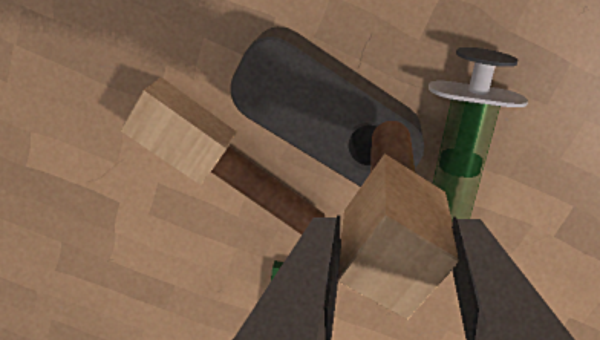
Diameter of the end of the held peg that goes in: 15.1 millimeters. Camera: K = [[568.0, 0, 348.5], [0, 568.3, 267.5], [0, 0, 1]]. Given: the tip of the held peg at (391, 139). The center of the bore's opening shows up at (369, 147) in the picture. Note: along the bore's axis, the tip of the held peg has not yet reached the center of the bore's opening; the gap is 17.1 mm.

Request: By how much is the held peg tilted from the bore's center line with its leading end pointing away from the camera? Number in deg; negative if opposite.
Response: 0

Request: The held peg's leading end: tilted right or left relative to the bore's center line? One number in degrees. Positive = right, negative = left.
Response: 0

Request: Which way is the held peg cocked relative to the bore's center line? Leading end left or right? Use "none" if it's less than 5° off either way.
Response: none

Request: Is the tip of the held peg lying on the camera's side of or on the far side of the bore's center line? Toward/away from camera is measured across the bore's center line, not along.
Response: camera's side

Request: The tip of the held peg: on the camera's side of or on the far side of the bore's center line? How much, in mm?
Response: camera's side, 9.5 mm
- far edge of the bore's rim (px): (369, 167)
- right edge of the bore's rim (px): (390, 147)
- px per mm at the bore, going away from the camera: 2.3
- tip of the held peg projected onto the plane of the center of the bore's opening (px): (390, 125)
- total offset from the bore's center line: 13.0 mm
